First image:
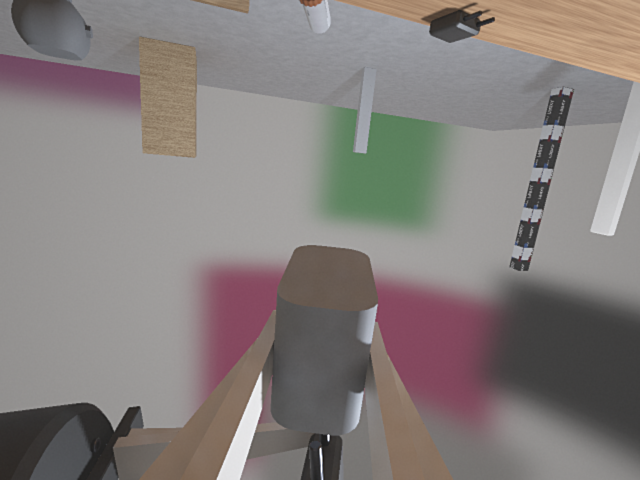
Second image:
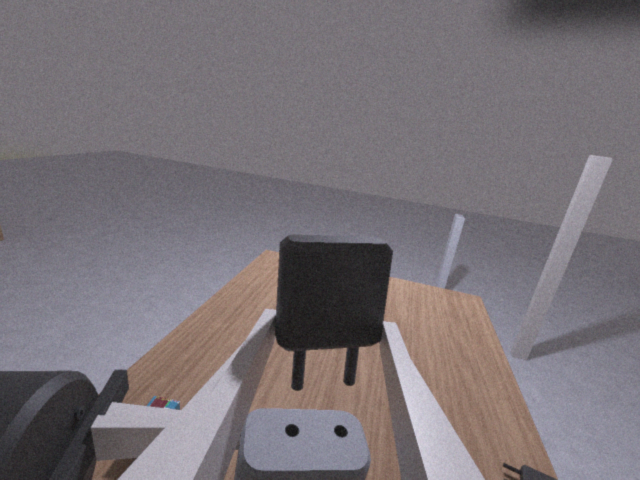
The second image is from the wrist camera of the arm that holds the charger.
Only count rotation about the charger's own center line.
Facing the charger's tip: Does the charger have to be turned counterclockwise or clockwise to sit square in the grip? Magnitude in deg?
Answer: counterclockwise, 18°
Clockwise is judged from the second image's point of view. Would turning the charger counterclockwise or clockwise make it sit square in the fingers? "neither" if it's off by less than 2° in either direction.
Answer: clockwise
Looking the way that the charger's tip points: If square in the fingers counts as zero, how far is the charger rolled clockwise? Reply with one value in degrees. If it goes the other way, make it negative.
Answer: -18
